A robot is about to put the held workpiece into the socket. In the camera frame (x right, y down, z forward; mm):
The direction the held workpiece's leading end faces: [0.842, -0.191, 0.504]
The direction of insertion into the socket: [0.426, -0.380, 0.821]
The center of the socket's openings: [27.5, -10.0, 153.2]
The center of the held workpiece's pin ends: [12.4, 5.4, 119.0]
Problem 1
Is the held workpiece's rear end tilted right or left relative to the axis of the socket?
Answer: Left

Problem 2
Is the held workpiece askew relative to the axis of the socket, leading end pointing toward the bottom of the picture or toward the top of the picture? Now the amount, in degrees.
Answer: Down, 2°

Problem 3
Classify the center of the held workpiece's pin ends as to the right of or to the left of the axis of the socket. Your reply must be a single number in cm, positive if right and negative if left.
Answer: +0.2
